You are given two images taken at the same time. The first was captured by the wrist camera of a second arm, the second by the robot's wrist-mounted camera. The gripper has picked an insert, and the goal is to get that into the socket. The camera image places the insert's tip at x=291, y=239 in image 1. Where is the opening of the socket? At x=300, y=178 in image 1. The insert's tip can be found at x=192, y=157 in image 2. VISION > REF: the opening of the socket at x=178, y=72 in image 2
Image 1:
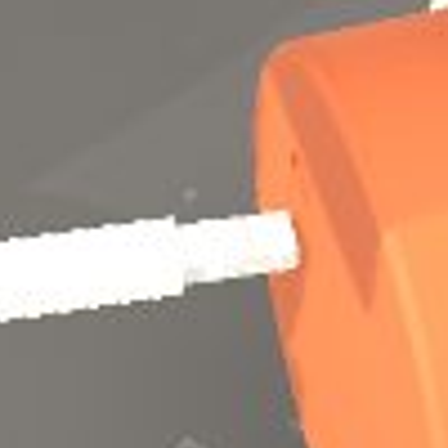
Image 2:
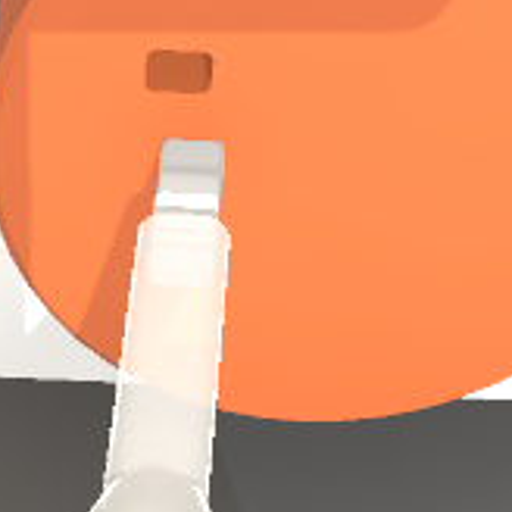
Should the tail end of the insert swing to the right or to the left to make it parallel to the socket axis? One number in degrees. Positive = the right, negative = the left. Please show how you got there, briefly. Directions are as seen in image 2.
Leading end at x=192, y=157
30 mm back along its center line: x=165, y=404
If it were straight, that would be at x=202, y=409
The difference has a component of 36.1 px to the left
At about 13.89 px/mm, that's 36.1 / 13.89 = 2.6 mm
Its tail end leans asin(2.6 / 30) = 5° that way, so its leading end points to the right
Final answer: 5

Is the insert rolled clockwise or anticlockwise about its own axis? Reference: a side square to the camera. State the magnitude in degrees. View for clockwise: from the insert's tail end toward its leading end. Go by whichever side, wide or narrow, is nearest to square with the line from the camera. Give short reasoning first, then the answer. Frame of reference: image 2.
Across its leading end, its midline runs from x=162, y=156 to x=223, y=159
Square to the camera, that would run from x=162, y=154 to x=223, y=161
So it's rolled about 4° anticlockwise
Final answer: Anticlockwise, 4 degrees

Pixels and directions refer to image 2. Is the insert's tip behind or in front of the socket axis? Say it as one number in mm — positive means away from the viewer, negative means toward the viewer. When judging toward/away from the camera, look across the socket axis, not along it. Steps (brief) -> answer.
Image 2: leading end at x=192, y=157, socket at x=178, y=72
Image 1: leading end at x=291, y=239, socket at x=300, y=178
Let g be the gap along the axis, d the offset away from image 2's camera, and s the offset to the right in image 2
s ≈ 0.9 mm
In image 2 it looks 6.9 mm out along the axis: 0.56 g + 0.83 d = 6.9
In image 1 it looks 2.1 mm out along the axis: 0.98 g + 0.16 d - 0.13 s = 2.1
Solving: g = 1.0 mm, d = 7.6 mm
Final answer: 7.6

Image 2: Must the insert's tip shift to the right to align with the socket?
No
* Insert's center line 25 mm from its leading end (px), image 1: x=39, y=275
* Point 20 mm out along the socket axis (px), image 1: x=99, y=223
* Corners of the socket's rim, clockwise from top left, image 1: x=292, y=144, x=309, y=189, x=307, y=212, x=291, y=168
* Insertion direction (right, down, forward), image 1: [0.97, -0.20, 0.15]
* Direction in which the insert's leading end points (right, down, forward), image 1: [0.99, -0.13, 0.10]
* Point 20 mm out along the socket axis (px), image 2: x=183, y=229
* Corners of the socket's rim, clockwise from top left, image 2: x=147, y=49, x=214, y=52, x=209, y=94, x=143, y=91
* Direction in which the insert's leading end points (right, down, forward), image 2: [0.09, -0.73, 0.68]
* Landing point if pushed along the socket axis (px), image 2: x=192, y=150
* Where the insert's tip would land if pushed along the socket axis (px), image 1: x=302, y=236

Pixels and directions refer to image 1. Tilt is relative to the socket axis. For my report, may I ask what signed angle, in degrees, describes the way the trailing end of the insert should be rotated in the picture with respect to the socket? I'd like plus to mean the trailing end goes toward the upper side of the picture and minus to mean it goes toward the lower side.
-4°

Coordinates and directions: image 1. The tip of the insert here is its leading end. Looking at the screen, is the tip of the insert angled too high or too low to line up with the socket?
Too low
